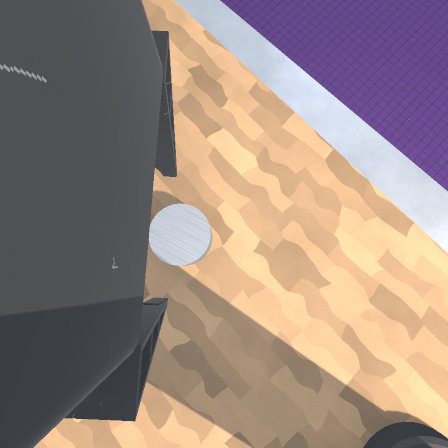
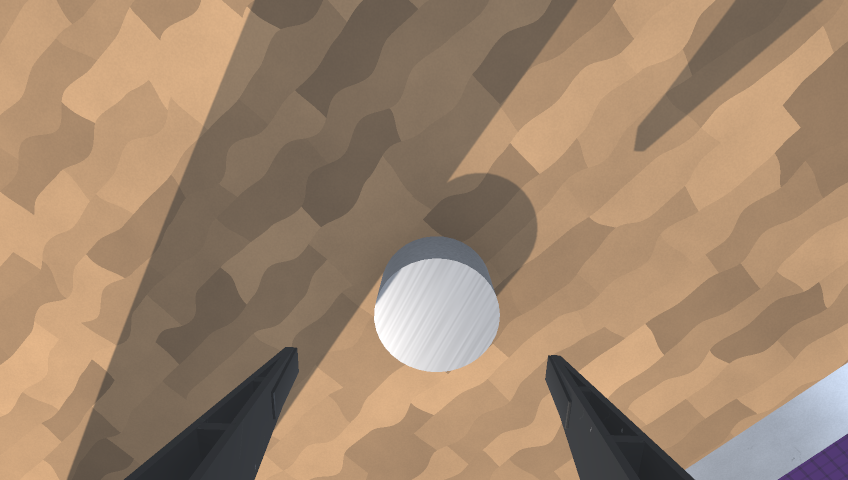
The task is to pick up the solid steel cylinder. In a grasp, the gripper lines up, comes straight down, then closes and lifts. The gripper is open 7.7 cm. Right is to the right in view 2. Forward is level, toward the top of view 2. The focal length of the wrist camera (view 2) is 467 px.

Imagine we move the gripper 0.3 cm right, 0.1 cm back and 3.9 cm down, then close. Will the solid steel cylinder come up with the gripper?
Yes

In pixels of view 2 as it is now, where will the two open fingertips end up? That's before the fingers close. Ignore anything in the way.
(334, 308) and (531, 314)

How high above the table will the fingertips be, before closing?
2.5 cm
